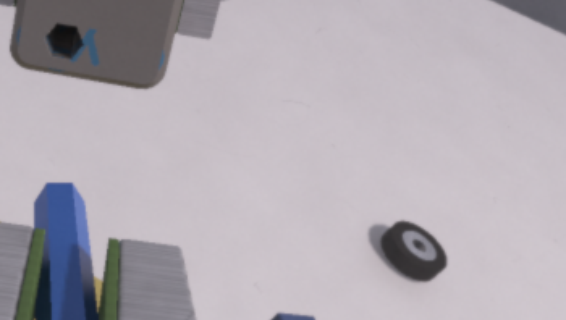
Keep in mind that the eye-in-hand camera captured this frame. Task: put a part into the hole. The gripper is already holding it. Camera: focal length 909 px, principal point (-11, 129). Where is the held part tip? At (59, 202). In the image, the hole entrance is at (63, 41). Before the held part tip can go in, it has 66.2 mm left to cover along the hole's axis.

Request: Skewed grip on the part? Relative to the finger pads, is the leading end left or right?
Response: left

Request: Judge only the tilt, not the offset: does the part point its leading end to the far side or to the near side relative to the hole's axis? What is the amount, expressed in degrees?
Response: 0 degrees

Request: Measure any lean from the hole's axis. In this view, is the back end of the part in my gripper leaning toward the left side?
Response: No

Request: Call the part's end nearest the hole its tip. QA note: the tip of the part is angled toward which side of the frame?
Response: Left

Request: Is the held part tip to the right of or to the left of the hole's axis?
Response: right

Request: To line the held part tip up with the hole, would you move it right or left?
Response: left

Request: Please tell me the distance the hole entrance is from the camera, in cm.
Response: 19.1 cm

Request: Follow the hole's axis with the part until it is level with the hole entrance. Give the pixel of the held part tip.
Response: (75, 58)

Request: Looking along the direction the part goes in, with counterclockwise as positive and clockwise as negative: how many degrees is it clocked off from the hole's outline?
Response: 10°

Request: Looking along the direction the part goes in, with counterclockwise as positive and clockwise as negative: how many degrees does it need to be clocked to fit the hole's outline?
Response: -10°

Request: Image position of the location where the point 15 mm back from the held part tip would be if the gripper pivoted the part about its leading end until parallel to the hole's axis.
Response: (53, 255)

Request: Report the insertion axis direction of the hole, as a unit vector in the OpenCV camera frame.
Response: [0.12, -0.38, 0.92]
